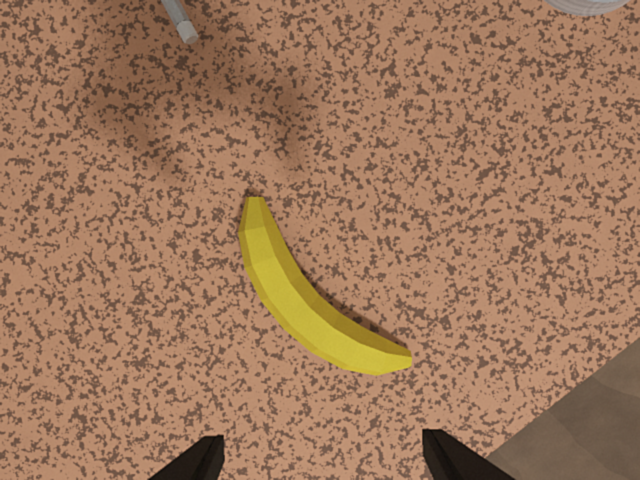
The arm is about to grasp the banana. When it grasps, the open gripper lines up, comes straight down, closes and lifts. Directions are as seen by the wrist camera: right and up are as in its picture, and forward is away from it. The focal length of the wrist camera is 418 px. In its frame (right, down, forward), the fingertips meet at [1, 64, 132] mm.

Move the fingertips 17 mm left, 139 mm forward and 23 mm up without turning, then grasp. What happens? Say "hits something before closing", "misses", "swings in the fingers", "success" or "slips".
success

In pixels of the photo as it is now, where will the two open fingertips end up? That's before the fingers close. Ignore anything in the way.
[247, 304] and [343, 301]

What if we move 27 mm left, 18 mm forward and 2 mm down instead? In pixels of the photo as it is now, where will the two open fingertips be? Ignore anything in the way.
[159, 428] and [332, 423]

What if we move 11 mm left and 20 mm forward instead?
[207, 420] and [379, 415]

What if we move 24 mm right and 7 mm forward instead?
[301, 436] and [488, 431]

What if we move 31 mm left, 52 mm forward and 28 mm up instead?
[180, 324] and [321, 320]

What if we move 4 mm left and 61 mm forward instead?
[247, 381] and [381, 377]

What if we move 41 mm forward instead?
[247, 398] and [397, 393]
